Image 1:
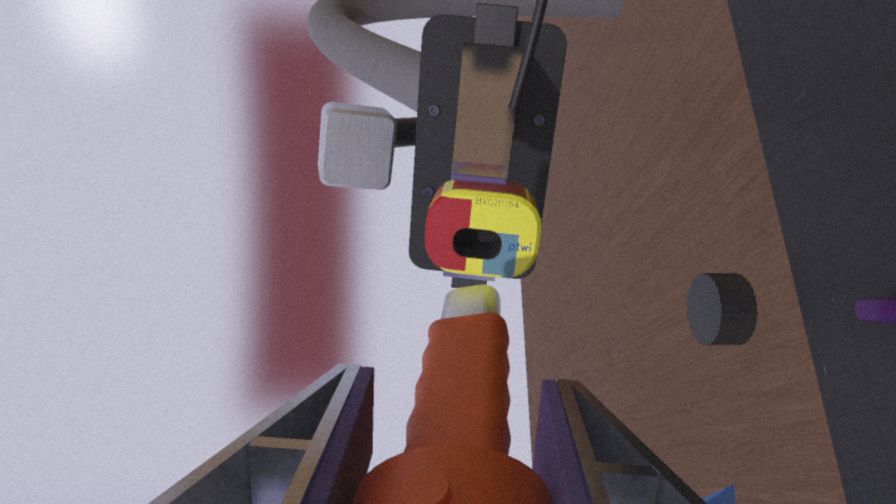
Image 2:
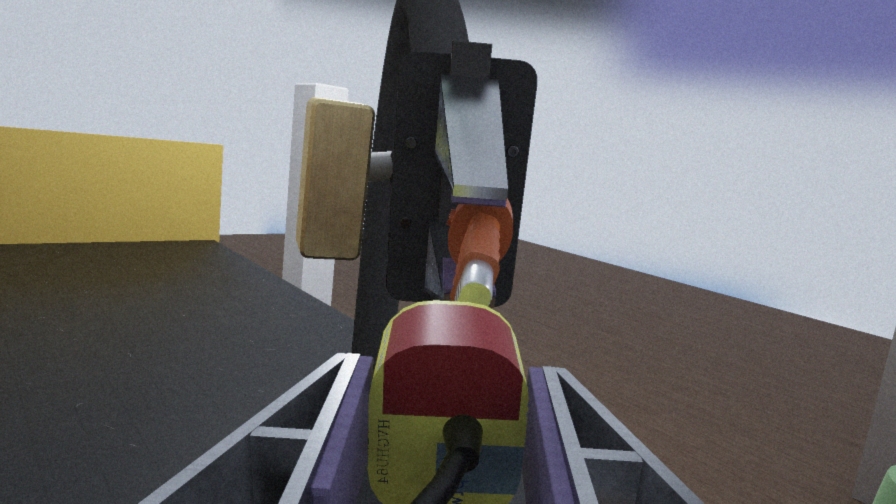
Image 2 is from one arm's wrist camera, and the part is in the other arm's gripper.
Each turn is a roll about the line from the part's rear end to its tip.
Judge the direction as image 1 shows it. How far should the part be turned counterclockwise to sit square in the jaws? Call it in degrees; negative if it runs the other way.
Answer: -14

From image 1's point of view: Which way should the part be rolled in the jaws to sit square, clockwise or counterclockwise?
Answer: clockwise

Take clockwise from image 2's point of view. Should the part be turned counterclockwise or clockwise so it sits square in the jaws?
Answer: counterclockwise

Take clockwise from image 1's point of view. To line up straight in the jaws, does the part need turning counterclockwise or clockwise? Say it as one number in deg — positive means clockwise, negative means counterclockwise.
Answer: 14
